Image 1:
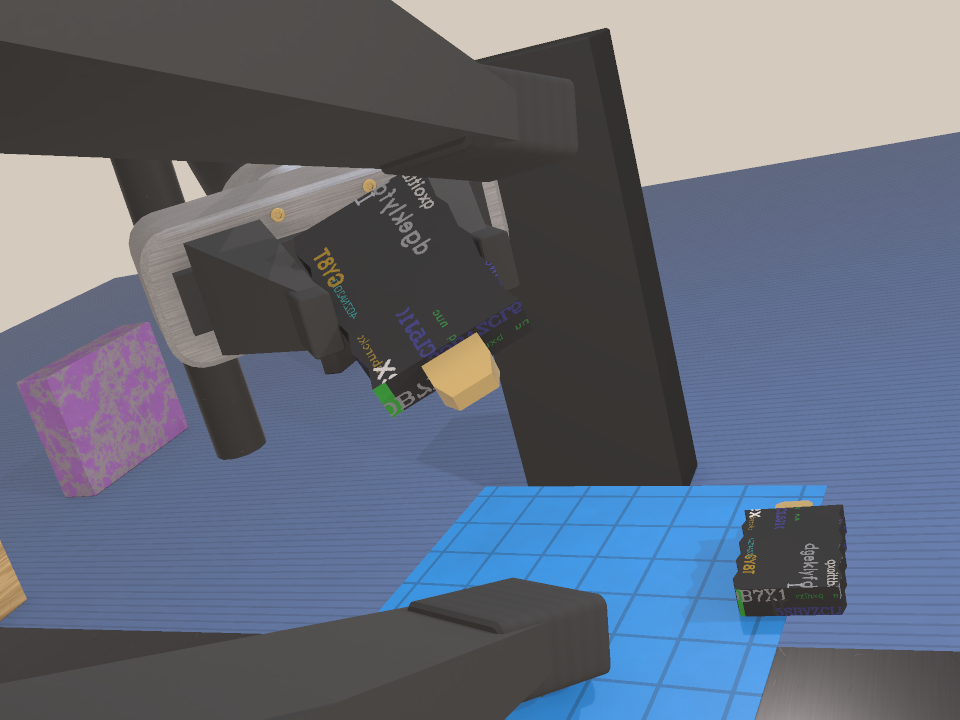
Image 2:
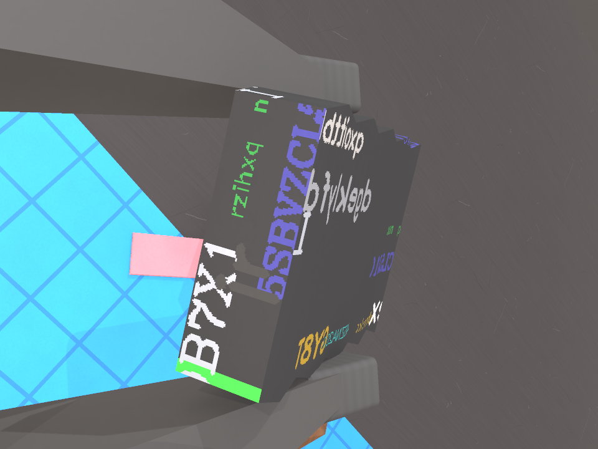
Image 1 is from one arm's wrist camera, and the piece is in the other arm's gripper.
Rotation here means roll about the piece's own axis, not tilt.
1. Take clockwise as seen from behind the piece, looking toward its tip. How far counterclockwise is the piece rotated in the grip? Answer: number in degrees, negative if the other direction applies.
-18
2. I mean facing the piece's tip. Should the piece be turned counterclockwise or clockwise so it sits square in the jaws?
Clockwise
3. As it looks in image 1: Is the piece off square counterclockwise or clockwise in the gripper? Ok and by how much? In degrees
18° counterclockwise
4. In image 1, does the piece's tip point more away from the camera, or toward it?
Toward
